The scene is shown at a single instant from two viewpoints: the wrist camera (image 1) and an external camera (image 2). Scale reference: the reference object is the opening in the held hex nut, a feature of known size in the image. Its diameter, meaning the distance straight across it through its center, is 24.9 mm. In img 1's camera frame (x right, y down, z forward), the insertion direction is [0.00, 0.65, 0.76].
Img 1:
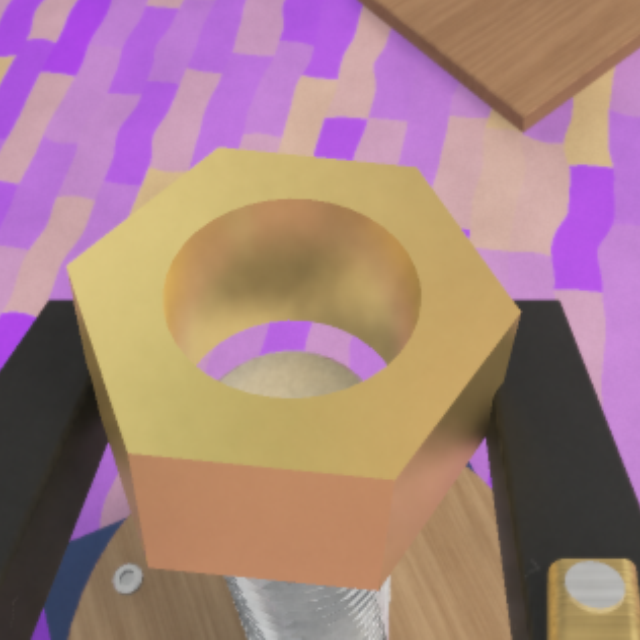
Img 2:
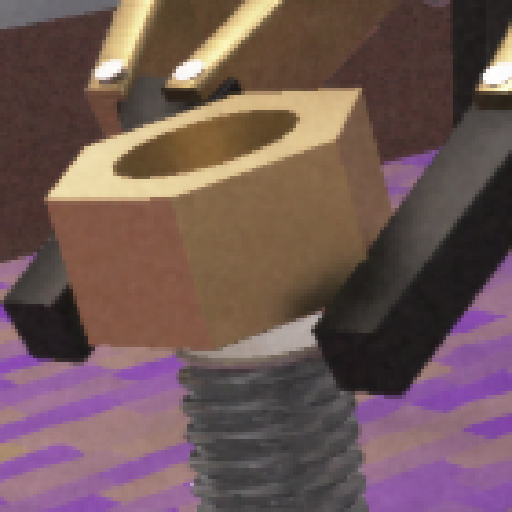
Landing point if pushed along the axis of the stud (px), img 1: [295, 434]
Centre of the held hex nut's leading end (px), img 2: [246, 289]
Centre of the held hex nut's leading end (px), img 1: [291, 409]
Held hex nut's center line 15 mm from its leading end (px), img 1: [293, 324]
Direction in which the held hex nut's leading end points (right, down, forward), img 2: [0.26, 0.91, 0.33]
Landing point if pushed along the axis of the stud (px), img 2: [252, 333]
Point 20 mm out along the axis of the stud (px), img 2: [242, 185]
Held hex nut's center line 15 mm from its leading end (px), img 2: [216, 182]
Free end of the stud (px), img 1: [285, 436]
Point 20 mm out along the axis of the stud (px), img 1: [269, 349]

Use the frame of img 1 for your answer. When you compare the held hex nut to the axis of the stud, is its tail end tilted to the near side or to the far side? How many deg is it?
6.5° to the far side

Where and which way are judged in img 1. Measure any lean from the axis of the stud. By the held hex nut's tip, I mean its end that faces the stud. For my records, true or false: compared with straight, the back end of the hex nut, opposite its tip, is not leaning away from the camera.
False

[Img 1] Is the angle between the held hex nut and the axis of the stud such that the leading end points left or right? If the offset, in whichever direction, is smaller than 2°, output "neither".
Left

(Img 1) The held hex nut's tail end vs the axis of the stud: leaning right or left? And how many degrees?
6.0° right
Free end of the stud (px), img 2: [260, 333]
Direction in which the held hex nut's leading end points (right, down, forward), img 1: [-0.08, 0.74, 0.66]
